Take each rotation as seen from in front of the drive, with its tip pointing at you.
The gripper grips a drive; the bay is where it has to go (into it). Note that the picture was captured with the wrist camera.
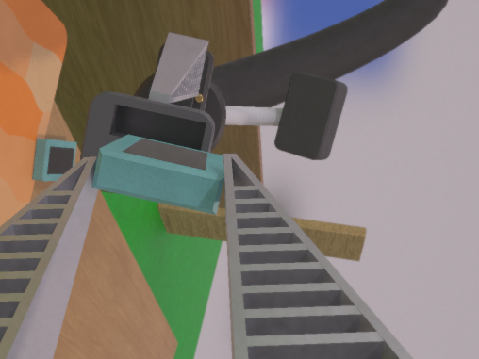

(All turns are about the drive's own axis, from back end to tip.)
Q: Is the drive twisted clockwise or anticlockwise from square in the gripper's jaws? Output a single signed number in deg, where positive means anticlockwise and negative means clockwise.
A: 14
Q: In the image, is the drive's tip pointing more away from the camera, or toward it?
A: Away
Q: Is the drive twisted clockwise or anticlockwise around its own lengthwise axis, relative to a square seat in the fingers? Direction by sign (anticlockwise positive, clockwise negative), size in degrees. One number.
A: 14
